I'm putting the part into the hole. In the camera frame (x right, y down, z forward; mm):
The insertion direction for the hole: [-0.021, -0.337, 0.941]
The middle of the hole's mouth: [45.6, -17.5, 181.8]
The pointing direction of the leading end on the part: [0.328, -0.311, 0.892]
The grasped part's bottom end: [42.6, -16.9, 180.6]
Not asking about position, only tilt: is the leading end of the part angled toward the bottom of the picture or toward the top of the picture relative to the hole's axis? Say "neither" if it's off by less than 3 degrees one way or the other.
neither
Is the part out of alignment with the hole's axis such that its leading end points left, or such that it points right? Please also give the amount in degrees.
20 degrees right
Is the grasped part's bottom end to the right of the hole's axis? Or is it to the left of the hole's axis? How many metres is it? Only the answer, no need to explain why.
0.0031 m left
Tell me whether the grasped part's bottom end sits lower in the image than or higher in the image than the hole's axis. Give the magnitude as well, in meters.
0.0002 m lower
